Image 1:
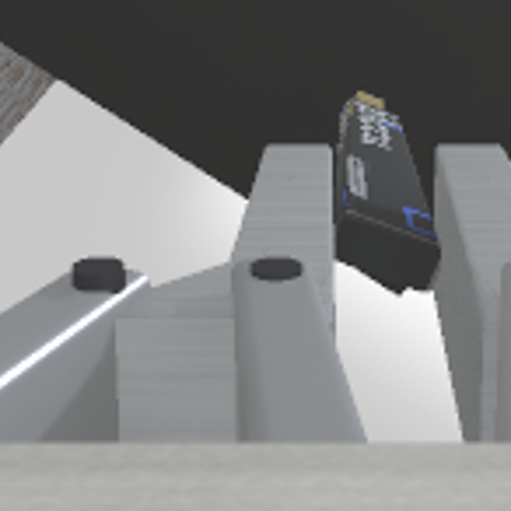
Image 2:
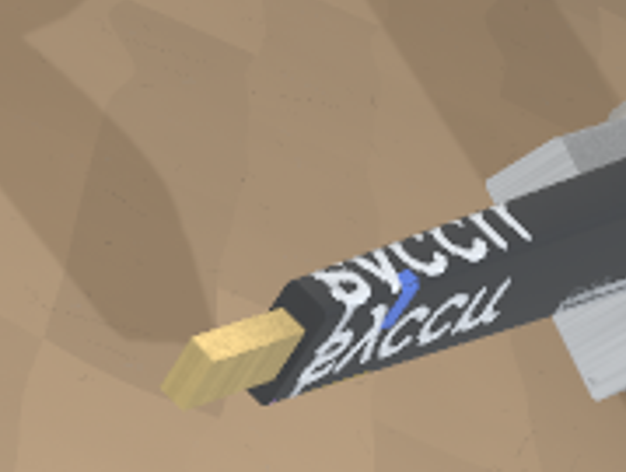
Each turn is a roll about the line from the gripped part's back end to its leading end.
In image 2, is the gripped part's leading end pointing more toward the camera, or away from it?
toward

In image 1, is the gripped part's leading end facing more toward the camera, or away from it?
away

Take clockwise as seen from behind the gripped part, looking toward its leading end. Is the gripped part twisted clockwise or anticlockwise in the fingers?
clockwise
